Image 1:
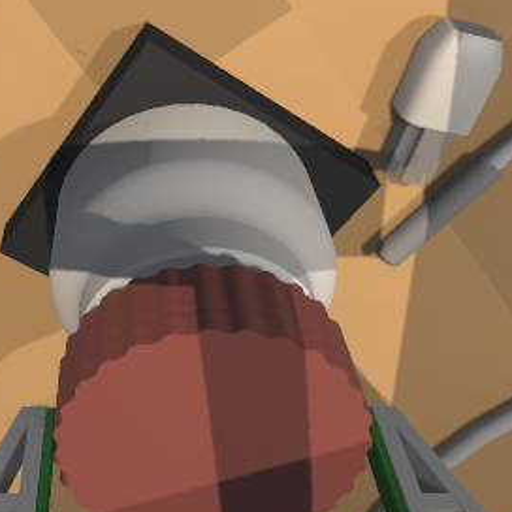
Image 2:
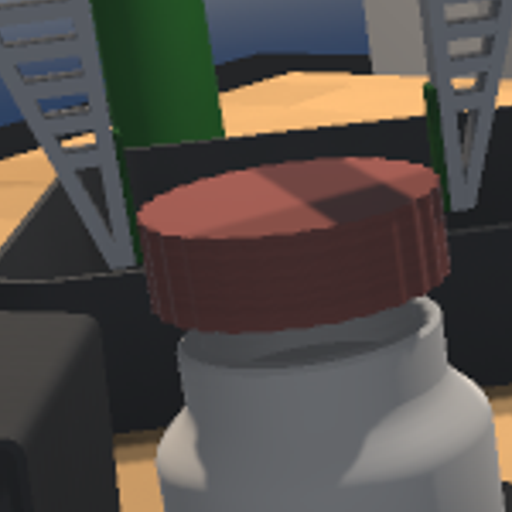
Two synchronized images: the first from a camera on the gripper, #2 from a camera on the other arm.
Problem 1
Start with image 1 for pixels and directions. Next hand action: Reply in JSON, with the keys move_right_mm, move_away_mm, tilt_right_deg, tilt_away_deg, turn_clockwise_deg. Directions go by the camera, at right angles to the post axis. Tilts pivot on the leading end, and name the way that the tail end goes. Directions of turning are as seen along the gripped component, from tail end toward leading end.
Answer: {"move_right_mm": 0.0, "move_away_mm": 0.1, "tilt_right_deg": 0, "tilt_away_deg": 0, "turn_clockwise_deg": 0}
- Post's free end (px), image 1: (200, 350)
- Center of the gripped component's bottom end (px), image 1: (203, 379)
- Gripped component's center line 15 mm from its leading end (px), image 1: (211, 443)
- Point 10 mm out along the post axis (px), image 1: (204, 388)
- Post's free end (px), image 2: (309, 324)
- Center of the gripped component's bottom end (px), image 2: (302, 283)
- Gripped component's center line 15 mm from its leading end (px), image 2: (290, 204)
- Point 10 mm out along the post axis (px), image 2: (301, 272)
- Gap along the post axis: 8 mm
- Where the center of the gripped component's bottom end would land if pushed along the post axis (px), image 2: (309, 324)
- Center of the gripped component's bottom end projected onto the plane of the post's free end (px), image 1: (200, 350)
